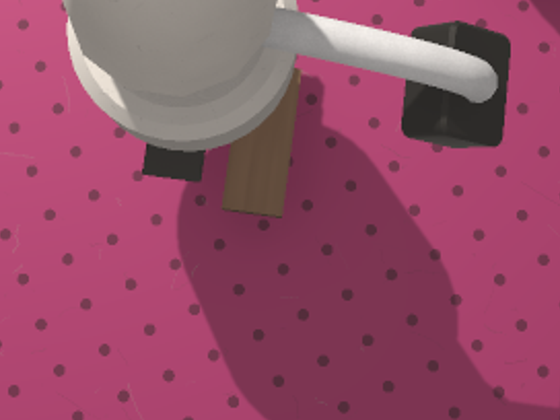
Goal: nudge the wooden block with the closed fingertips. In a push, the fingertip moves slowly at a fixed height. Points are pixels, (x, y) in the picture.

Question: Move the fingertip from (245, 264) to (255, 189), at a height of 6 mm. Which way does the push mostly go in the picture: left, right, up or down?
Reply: up

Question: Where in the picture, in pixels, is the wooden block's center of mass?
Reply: (262, 140)

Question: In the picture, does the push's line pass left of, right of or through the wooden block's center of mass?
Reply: Through it

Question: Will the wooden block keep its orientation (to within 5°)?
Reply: Yes
